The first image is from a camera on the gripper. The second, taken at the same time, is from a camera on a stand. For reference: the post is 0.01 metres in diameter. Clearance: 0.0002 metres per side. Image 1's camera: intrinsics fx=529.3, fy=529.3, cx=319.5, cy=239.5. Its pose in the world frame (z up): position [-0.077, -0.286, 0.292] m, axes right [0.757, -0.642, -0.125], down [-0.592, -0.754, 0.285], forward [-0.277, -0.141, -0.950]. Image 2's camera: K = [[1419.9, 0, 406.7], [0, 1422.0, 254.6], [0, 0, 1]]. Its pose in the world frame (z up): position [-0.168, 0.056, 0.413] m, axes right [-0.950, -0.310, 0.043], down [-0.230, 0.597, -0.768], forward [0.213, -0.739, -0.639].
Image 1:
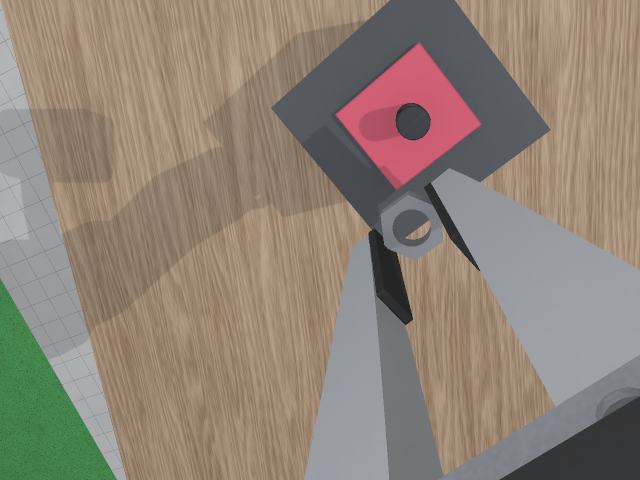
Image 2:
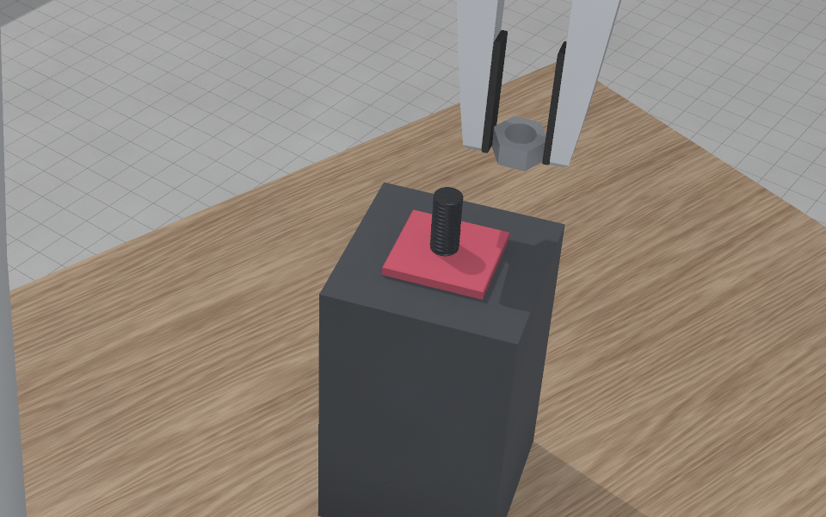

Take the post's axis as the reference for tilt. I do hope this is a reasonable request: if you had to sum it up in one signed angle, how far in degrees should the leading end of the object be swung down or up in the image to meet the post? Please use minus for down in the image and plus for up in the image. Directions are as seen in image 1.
+3.0°

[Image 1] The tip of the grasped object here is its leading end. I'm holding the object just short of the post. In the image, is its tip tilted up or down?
Down

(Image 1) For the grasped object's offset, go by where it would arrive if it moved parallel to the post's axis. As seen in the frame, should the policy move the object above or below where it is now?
Above

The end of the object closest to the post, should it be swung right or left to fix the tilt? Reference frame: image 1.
It should be swung left.

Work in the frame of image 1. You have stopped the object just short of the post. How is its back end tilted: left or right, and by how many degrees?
Left, 3.8°

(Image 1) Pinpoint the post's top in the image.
(413, 123)

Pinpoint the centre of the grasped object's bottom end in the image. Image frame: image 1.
(412, 222)

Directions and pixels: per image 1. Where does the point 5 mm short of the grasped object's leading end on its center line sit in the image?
(412, 225)

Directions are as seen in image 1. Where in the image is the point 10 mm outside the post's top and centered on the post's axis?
(415, 125)

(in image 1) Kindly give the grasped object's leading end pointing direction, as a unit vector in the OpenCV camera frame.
[0.19, -0.23, 0.95]

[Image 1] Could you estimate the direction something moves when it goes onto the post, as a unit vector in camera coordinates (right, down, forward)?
[0.13, -0.28, 0.95]

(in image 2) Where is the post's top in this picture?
(448, 195)

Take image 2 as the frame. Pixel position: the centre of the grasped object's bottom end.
(518, 153)

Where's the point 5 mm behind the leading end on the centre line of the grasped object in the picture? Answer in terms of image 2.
(519, 141)

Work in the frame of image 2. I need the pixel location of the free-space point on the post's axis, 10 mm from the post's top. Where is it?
(450, 170)

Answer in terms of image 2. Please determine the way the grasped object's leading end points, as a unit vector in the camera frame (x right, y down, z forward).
[-0.03, 0.71, 0.70]

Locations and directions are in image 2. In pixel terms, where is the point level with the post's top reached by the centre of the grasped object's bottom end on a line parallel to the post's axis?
(516, 170)

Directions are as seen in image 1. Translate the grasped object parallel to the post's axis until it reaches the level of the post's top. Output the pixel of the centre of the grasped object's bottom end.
(411, 216)

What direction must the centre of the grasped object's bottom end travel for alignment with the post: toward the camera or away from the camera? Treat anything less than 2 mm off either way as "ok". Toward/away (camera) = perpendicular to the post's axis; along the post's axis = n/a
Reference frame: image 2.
Toward

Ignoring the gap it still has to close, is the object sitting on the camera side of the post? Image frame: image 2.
No
